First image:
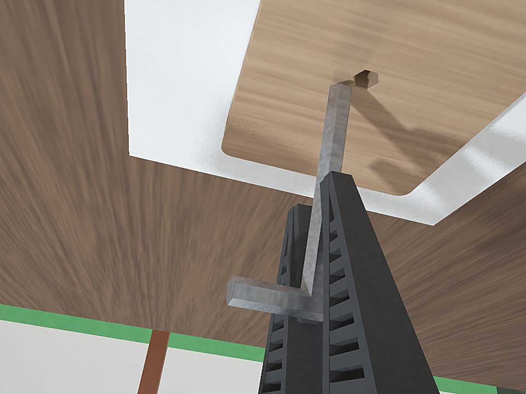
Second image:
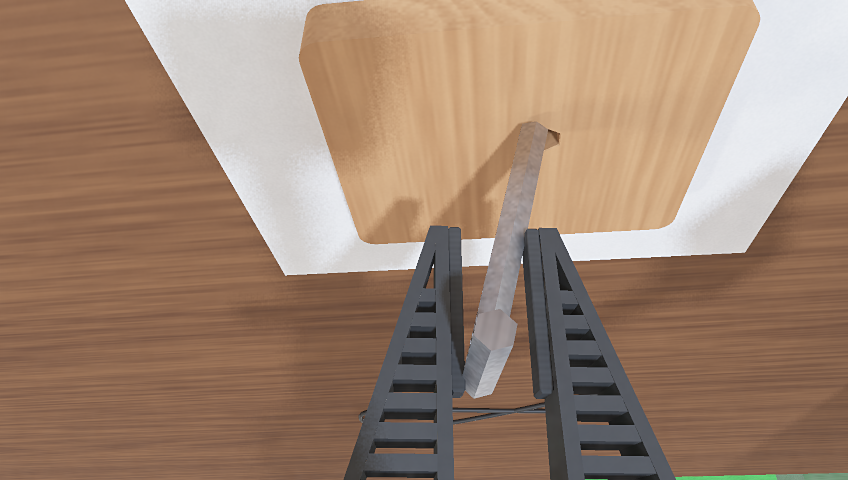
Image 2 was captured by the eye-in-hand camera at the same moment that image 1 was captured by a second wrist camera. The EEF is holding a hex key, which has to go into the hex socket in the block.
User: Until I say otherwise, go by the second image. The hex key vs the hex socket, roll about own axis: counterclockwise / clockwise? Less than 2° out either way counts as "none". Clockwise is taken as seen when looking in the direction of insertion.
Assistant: clockwise
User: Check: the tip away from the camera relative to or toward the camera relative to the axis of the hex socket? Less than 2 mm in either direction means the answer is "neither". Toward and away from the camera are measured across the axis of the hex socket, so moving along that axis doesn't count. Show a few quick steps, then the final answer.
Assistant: The second image: tip at (533, 130), hex socket at (545, 140)
The first image: tip at (341, 88), hex socket at (366, 80)
Let g be the gap along the axis, d the offset away from the second image's camera, and s the offset to the right in the second image
s ≈ -2.2 mm
In the second image it looks -2.6 mm out along the axis: 0.74 g + 0.67 d + 0.01 s = -2.6
In the first image it looks -6.5 mm across the axis (right is positive): 0.96 d + 0.27 s = -6.5
Solving: g = 2.1 mm, d = -6.2 mm
=> toward
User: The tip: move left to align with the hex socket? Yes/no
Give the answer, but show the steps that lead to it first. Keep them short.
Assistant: Tip at (533, 130), hex socket at (545, 140)
Gap along the axis ≈ 2.0 mm
Pushed straight in, it lands at (533, 123)
Its miss has a component of 10.2 px left
Scale that way ≈ 4.63 px/mm
Offset = 10.2 / 4.63 = 2.2 mm
=> no
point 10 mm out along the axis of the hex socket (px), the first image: (366, 109)
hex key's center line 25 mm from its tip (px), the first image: (328, 178)
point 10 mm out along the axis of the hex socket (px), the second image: (551, 174)
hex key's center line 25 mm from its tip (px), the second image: (513, 224)
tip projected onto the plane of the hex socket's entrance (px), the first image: (341, 82)
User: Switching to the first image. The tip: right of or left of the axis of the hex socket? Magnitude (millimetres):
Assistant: 6.5 mm left
